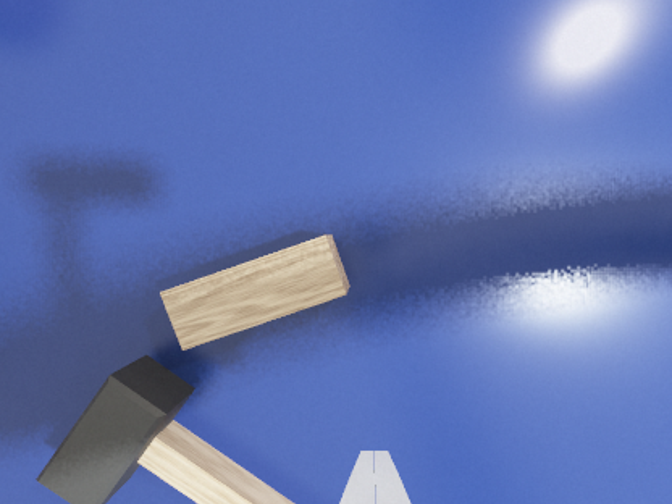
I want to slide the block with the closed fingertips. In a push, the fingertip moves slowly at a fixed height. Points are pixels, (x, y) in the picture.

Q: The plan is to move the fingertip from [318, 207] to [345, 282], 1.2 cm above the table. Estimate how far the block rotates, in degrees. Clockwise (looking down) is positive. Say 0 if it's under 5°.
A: 36
